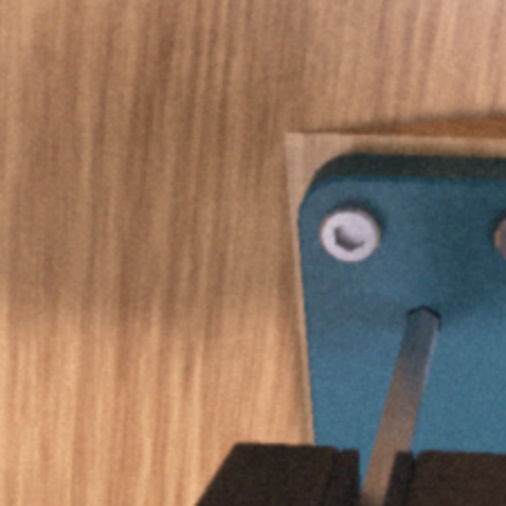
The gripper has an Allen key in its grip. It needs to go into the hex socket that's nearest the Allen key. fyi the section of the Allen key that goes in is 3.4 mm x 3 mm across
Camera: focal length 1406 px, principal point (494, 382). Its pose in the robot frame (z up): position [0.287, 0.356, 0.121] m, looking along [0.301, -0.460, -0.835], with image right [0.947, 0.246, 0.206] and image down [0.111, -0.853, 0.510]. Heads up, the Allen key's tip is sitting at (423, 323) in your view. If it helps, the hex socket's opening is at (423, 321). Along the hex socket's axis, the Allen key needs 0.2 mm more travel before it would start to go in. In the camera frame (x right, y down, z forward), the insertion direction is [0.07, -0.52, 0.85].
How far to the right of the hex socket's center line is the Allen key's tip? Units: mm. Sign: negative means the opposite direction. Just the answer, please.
0.0
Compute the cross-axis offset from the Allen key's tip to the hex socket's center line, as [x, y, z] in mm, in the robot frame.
[0.0, 0.1, 0.0]
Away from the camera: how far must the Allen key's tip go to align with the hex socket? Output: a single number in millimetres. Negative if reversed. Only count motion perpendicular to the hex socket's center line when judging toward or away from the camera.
-0.1
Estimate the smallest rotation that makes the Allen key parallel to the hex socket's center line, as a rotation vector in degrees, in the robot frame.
[0, 0, 0]
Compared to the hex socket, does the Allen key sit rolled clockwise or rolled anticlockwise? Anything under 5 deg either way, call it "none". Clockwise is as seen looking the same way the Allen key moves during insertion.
none
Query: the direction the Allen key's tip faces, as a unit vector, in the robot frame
[0.27, 0.07, -0.96]
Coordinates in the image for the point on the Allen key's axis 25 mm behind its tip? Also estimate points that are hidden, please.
(389, 463)
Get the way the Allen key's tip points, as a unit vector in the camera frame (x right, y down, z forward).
[0.07, -0.52, 0.85]
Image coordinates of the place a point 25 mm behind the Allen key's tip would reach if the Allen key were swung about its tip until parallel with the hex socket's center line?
(389, 463)
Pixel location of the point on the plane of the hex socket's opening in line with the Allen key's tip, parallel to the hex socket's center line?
(423, 322)
